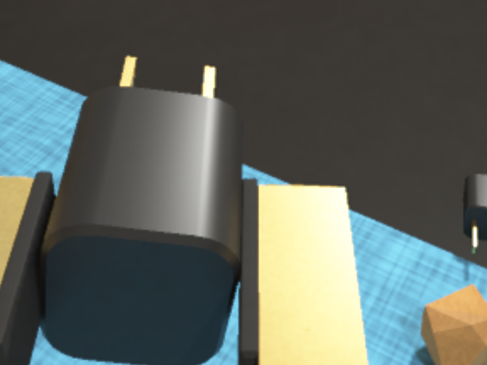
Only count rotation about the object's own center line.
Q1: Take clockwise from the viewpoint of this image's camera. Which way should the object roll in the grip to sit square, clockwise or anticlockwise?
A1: Anticlockwise
